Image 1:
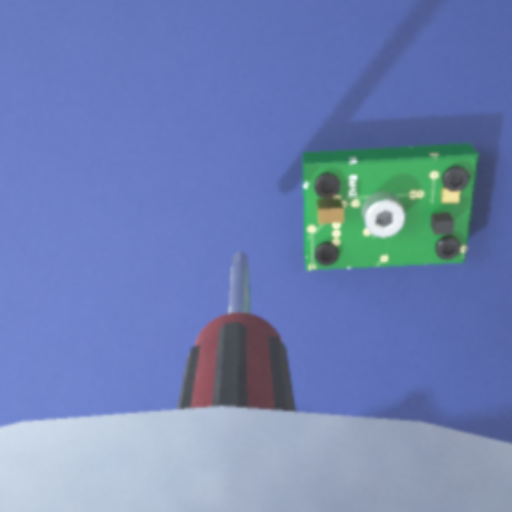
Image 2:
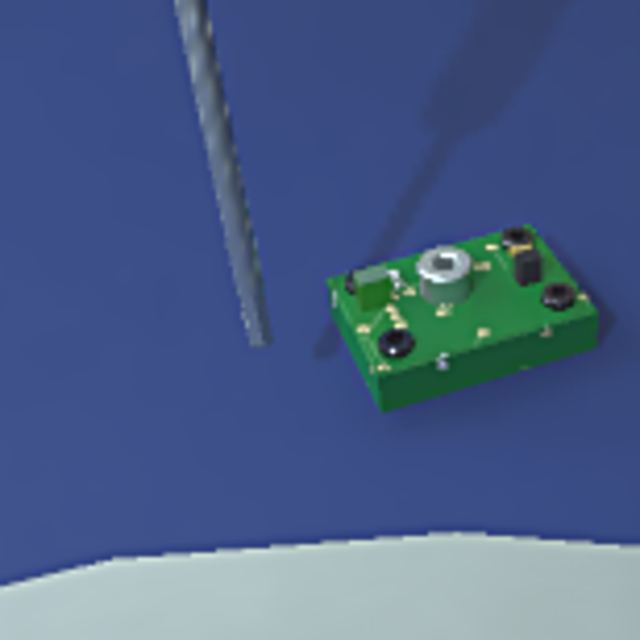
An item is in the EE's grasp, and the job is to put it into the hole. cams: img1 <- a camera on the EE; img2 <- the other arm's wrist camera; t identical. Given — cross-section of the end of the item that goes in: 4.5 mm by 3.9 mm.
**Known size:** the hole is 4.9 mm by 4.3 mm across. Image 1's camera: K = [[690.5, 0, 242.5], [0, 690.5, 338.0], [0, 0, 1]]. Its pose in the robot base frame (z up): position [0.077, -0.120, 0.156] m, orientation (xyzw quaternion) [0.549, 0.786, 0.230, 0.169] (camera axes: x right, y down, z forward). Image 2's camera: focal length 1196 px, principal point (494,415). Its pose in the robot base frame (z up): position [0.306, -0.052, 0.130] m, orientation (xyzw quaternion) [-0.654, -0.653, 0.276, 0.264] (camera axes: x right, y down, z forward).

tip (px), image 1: (240,259)
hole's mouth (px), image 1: (385,219)
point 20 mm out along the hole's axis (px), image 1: (399,255)
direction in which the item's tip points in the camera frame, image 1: [0.00, -0.37, 0.93]
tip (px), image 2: (262,343)
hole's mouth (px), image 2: (445,262)
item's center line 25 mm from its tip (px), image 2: (233,207)
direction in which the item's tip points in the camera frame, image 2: [0.07, 0.83, 0.55]
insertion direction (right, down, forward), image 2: [0.02, 0.71, 0.71]
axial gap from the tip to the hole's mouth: 0.5 mm
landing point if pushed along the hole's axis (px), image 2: (262,345)
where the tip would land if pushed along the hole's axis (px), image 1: (240,258)

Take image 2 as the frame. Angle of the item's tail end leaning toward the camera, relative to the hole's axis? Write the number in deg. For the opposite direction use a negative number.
-12

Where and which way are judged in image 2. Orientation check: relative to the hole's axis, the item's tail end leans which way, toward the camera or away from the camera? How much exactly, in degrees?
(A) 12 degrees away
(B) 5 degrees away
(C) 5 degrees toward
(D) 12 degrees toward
A

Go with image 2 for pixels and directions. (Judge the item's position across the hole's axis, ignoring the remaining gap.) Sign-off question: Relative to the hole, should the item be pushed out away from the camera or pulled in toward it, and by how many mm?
Out away from the camera, 17.3 mm

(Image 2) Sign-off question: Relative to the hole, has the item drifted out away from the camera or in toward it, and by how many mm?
In toward the camera, 17.3 mm

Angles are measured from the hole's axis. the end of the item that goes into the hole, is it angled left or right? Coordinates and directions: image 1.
left

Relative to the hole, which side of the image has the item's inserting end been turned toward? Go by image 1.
Left
